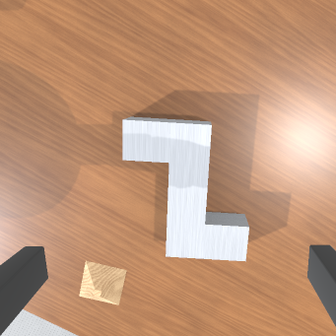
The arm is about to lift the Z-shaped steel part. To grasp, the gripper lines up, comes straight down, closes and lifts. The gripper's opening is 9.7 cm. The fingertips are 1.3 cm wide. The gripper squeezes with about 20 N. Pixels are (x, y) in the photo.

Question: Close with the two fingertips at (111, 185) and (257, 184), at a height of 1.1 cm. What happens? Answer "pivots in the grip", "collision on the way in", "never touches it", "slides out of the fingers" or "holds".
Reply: holds
